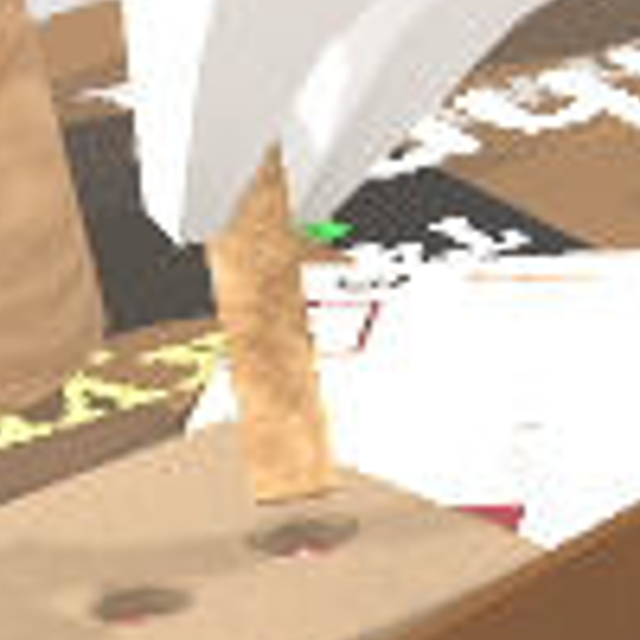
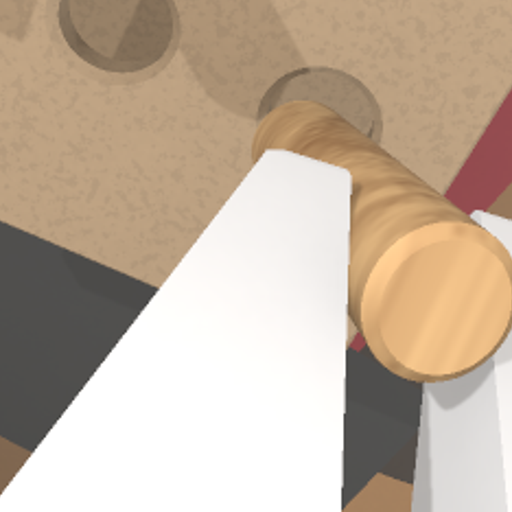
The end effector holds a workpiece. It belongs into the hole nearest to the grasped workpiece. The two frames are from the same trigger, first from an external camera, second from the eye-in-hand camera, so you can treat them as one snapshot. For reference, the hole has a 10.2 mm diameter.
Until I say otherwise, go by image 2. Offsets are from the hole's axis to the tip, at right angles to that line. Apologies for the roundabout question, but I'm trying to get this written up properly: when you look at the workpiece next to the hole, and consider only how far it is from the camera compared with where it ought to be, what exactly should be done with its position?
Move it closer to the camera

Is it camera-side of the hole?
No.

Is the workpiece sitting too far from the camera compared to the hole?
Yes

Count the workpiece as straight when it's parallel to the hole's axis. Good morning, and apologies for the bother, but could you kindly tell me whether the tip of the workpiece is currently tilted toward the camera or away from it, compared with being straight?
Away

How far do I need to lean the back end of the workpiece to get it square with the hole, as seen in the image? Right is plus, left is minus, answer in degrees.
-14°

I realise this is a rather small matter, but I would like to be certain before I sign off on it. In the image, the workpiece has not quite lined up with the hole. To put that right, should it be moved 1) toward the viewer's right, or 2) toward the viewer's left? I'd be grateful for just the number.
1
